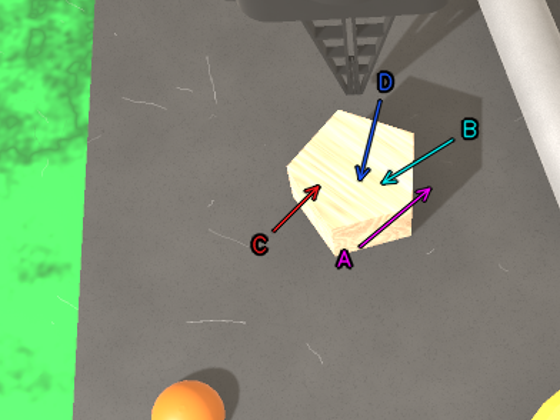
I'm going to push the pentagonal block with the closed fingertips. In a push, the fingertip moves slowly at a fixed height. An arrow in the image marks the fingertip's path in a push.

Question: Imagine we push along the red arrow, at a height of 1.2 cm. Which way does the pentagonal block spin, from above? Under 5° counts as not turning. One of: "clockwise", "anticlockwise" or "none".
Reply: clockwise
